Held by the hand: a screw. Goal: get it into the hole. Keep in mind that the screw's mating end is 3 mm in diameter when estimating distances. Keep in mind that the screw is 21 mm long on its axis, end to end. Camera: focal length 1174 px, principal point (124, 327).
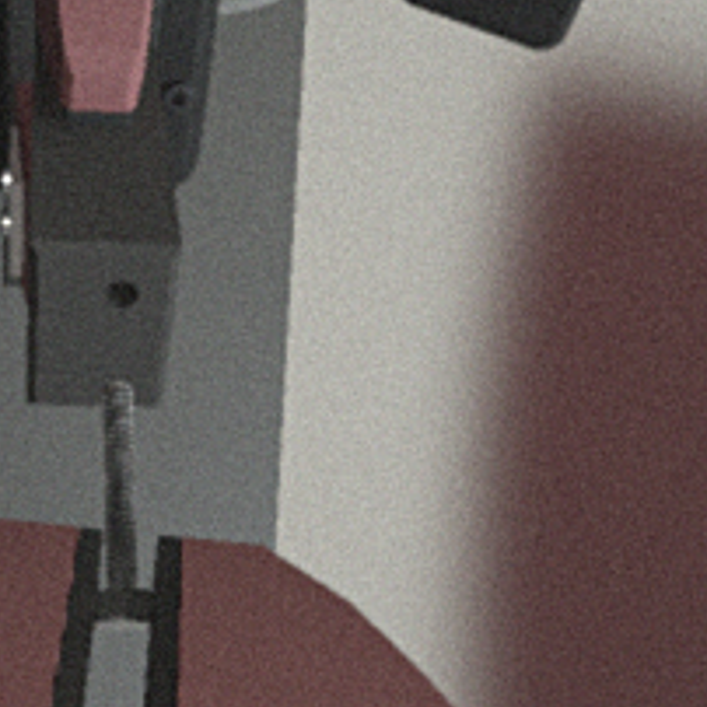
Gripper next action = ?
Tilt the screw's back end 27.1° closer to the camera, pivoting on its tip. Move the screw 1.1 mm right and 4.1 mm closer to the camera. Then slide it straight in.
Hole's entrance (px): (121, 294)
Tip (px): (116, 387)
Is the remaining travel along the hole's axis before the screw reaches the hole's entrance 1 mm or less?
No
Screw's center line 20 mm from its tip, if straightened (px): (126, 562)
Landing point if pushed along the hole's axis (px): (112, 327)
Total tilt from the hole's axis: 27.1°
